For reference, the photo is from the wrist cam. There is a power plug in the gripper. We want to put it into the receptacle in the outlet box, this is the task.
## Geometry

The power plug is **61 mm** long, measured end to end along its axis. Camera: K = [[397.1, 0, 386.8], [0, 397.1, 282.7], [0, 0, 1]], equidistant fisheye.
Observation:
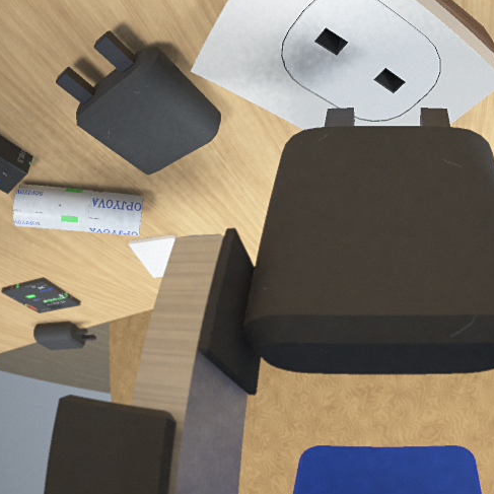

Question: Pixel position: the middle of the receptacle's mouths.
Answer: (361, 61)

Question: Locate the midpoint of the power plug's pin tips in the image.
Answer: (387, 112)

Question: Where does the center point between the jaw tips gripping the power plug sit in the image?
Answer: (387, 264)

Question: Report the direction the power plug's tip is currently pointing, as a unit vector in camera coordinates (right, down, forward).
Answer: [0.00, -0.86, 0.51]

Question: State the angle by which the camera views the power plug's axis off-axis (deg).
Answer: 35°

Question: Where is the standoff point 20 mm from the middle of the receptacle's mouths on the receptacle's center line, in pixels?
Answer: (357, 95)

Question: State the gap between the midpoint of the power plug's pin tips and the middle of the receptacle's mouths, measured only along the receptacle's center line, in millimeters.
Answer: 29 mm

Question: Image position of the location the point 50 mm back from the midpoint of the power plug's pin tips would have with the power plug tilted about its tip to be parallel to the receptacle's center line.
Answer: (387, 297)

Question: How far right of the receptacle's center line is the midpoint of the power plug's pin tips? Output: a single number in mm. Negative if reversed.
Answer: 8

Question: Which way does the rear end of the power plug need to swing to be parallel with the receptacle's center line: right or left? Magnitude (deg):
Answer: 0°

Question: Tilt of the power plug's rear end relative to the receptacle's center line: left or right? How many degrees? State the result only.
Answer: 0°

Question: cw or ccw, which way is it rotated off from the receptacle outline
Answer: ccw

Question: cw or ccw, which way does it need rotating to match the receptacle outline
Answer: cw

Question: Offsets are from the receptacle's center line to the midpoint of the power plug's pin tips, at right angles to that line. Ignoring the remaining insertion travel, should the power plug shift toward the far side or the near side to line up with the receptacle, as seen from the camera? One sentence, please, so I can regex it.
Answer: It should shift toward the far side.
